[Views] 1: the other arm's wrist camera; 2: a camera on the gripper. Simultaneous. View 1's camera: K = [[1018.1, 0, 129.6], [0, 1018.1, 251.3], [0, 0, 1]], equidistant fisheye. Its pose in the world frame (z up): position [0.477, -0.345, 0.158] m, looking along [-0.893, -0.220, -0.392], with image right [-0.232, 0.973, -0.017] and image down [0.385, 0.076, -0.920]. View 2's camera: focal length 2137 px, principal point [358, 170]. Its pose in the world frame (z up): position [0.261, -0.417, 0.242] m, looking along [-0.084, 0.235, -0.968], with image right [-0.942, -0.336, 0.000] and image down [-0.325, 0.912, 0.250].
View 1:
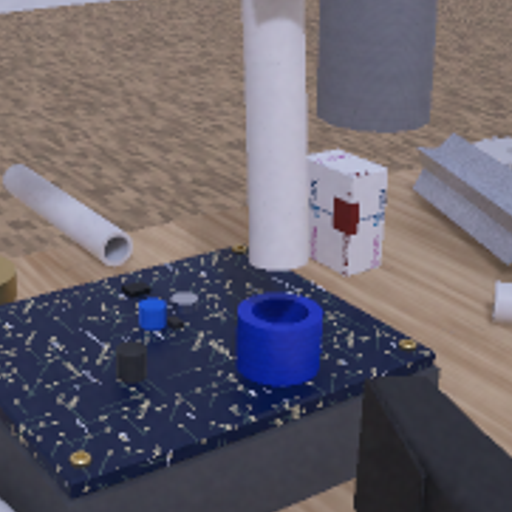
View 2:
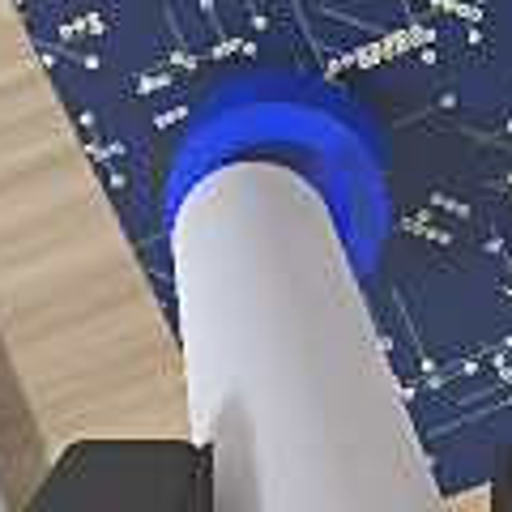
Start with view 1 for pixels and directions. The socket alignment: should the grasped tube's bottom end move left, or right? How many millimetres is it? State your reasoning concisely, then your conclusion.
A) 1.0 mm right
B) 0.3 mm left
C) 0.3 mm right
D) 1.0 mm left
Tip at [278, 260], socket at [280, 311]
Gap along the axis ≈ 14.3 mm
Pushed straight in, it lands at [276, 314]
Its miss has a component of 4.0 px left
Scale that way ≈ 4.02 px/mm
Offset = 4.0 / 4.02 = 1.0 mm
Answer: A
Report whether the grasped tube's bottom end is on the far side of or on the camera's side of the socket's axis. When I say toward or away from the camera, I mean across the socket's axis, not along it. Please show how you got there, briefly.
View 1: tip at [278, 260], socket at [280, 311]
View 2: tip at [253, 239], socket at [275, 211]
Let g be the gap along the axis, d the offset away from view 1's camera, and s the offset to the right in view 1
s ≈ -1.0 mm
In view 1 it looks 12.0 mm out along the axis: 0.9 g + 0.44 d = 12.0
In view 2 it looks -1.6 mm across the axis (right is positive): 0.99 d - 0.12 s = -1.6
Solving: g = 14.2 mm, d = -1.7 mm
Answer: Camera's side
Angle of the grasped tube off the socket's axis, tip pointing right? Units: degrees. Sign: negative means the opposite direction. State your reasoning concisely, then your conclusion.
Tip at [278, 260]
50 mm back along its center line: [274, 53]
If it were straight, that would be at [285, 57]
The difference has a component of 11.6 px left
At about 4.39 px/mm, that's 11.6 / 4.39 = 2.6 mm
Its tail end leans asin(2.6 / 50) = 3° that way, so its tip points right
Answer: 3
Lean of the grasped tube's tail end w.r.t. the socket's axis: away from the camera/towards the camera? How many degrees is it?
Away, 6 degrees
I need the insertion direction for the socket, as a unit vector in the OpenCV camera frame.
[0.02, 0.92, 0.39]
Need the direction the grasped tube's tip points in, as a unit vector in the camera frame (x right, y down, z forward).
[0.05, 0.96, 0.29]
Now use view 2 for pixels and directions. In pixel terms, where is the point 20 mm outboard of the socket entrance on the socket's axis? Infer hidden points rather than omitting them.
[266, 273]
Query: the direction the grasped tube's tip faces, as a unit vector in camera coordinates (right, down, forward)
[-0.11, -0.22, 0.97]
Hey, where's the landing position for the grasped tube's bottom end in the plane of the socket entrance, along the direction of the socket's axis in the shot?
[260, 197]
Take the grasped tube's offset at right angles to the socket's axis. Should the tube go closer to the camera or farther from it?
Farther
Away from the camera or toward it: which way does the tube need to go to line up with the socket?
away
